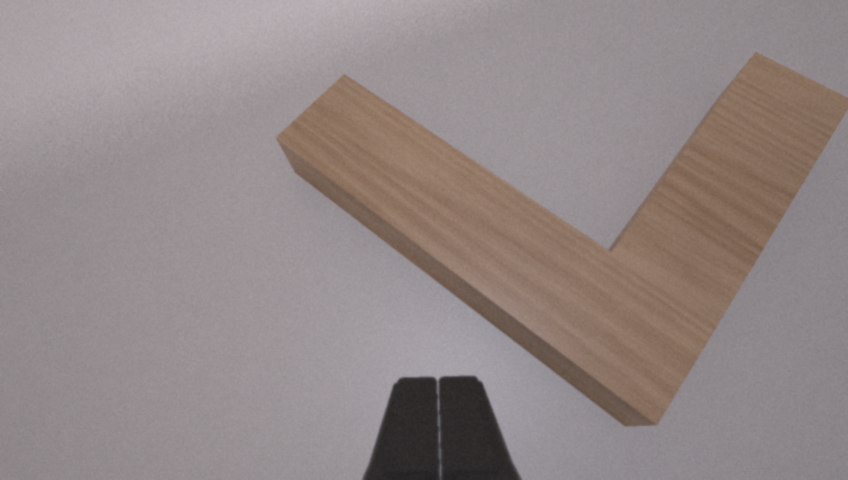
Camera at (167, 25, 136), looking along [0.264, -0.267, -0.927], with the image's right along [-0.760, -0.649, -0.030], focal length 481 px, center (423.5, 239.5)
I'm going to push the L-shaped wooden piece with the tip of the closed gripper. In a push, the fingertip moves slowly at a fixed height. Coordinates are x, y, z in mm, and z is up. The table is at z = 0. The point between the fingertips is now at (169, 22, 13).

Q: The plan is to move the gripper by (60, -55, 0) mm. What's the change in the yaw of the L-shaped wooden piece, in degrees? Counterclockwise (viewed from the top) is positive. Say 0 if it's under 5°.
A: -26

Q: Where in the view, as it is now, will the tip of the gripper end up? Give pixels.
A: (402, 133)

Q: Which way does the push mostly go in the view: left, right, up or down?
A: up

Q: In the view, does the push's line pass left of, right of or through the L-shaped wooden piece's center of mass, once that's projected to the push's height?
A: Left of it
